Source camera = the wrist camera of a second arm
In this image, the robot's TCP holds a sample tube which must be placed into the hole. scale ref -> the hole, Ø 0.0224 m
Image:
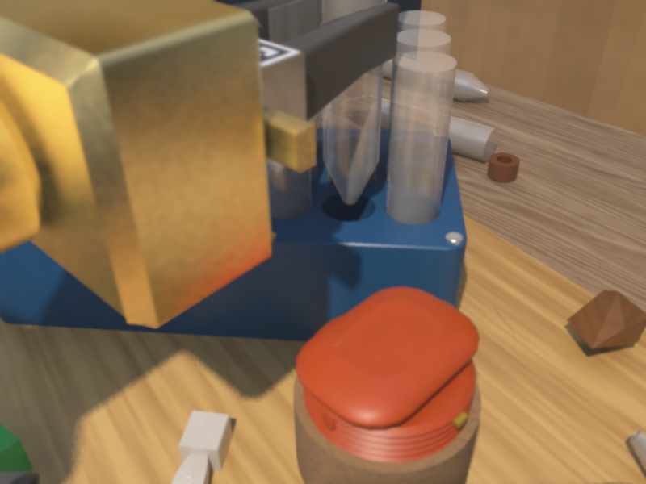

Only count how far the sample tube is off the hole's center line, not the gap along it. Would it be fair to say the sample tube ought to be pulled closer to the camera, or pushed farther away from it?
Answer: pushed
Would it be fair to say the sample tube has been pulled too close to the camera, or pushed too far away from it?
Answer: pulled
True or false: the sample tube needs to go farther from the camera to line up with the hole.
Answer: True
